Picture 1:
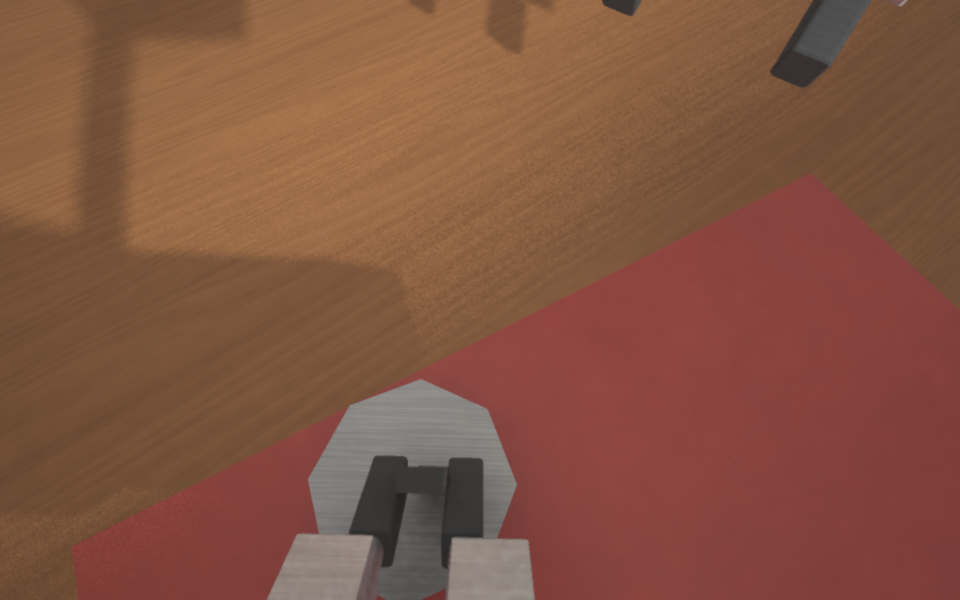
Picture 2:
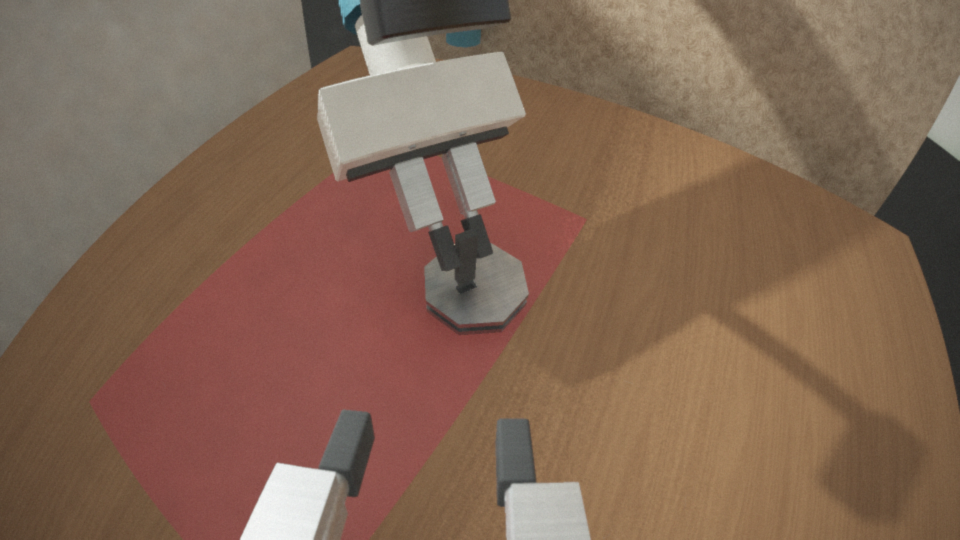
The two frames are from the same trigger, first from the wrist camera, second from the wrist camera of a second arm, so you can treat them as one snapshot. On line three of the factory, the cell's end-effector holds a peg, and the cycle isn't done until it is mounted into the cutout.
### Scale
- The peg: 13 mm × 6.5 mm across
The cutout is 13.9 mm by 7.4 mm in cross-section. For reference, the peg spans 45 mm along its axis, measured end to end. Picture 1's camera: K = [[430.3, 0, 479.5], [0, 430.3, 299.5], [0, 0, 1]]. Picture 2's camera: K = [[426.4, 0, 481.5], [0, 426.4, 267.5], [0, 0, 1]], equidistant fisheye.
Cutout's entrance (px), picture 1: [435, 477]
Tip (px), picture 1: [433, 484]
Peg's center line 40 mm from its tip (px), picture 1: [421, 480]
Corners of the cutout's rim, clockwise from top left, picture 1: [418, 466], [454, 467], [453, 488], [416, 487]
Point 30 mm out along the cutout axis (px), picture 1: [428, 472]
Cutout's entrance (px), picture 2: [466, 286]
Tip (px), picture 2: [464, 278]
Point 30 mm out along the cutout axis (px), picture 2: [467, 258]
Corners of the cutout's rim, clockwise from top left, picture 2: [455, 286], [472, 279], [477, 286], [460, 293]
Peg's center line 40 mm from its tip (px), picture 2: [466, 239]
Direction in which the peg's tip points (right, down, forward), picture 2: [-0.06, 0.64, 0.77]
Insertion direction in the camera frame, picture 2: [-0.06, 0.64, 0.77]
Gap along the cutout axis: 5 mm
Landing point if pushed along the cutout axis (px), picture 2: [464, 283]
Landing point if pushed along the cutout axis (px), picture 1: [434, 485]
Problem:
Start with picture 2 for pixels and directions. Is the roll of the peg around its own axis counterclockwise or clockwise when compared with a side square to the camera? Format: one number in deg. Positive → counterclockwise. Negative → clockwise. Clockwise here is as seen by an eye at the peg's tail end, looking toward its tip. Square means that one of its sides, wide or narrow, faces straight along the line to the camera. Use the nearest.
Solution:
30
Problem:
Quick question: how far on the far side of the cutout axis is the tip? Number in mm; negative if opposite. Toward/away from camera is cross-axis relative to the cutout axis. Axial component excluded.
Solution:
2
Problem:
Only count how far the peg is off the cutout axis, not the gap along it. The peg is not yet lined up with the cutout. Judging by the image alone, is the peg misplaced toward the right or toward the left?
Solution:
Toward the left
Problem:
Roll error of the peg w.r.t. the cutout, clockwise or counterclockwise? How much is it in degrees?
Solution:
0 degrees
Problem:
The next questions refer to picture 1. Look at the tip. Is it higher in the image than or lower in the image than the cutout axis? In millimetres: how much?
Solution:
Lower, 3 mm
